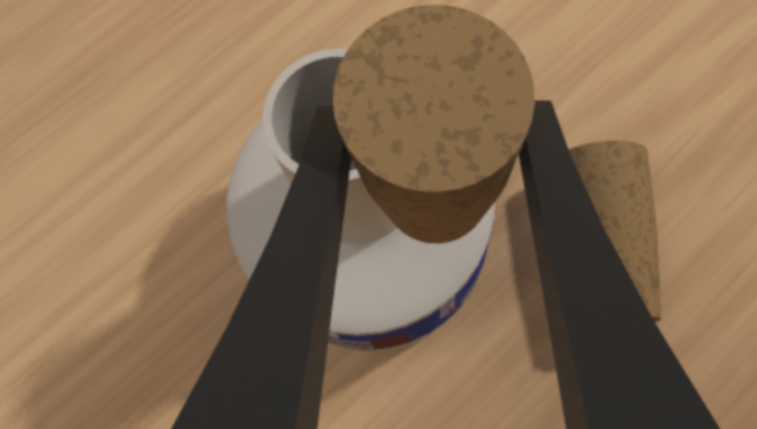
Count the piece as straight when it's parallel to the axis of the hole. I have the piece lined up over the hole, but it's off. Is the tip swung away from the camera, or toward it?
Away from the camera.
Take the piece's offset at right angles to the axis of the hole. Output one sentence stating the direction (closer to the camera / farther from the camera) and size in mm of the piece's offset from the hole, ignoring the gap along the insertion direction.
The piece is 17.3 mm closer to the camera.
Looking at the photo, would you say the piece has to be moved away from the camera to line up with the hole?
Yes
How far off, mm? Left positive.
-13.4 mm
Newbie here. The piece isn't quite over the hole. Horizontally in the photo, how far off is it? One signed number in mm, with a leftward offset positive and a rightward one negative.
-13.4 mm
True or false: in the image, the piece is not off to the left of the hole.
True
